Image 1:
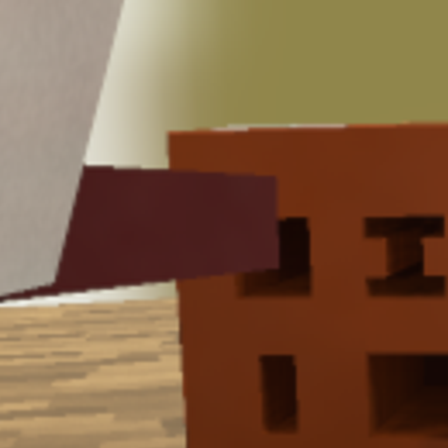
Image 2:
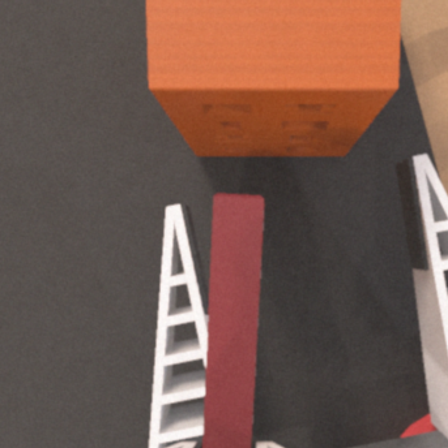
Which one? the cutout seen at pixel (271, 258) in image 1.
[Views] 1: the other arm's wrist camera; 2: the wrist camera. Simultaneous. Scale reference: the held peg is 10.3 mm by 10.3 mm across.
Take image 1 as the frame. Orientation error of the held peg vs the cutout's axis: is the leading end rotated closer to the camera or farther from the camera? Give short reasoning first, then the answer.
Leading end at (238, 222)
30 mm back along its center line: (99, 227)
If it were straight, that would be at (117, 246)
The difference has a component of 12.4 px farther from the camera
At about 10.1 px/mm, that's 12.4 / 10.1 = 1.2 mm
Its rear end leans asin(1.2 / 30) = 2° that way, so its leading end points closer to the camera
Answer: closer
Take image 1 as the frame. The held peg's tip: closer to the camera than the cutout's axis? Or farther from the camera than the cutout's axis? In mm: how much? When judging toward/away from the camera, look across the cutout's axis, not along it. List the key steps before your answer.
Image 1: leading end at (238, 222), cutout at (271, 258)
Image 2: leading end at (240, 197), cutout at (226, 109)
Let g be the gap along the axis, d the offset away from image 1's camera, and s the offset downward in image 1
s ≈ -5.2 mm
In image 1 it looks 2.4 mm out along the axis: 0.35 g + 0.94 d + 0.04 s = 2.4
In image 2 it looks 17.3 mm out along the axis: 0.98 g + 0.06 d + 0.2 s = 17.3
Solving: g = 19.0 mm, d = -4.3 mm
Answer: 4.3 mm closer
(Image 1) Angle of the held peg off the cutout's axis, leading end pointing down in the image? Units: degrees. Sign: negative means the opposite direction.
4
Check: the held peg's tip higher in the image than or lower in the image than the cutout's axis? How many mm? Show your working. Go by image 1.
Leading end at (238, 222), cutout at (271, 258)
Gap along the axis ≈ 19.0 mm
Pushed straight in, it lands at (291, 212)
Its miss has a component of 40.5 px up in the image
Scale that way ≈ 7.73 px/mm
Offset = 40.5 / 7.73 = 5.2 mm
Answer: 5.2 mm higher
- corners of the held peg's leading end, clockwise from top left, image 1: (201, 184), (273, 182), (275, 261), (203, 261)
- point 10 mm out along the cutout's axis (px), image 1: (244, 267)
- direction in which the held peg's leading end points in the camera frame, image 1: [0.25, -0.10, 0.96]
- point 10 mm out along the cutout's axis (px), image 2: (227, 157)
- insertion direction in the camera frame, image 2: [0.00, -0.98, -0.18]
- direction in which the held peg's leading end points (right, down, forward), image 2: [0.06, -0.99, -0.12]
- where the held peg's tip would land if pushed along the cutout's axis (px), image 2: (239, 103)
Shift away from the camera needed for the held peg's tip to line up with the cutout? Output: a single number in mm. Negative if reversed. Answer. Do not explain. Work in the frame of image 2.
6.2
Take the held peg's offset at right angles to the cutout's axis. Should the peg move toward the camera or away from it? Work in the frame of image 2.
away
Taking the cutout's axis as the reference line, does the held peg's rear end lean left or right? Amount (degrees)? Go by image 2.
3 degrees left
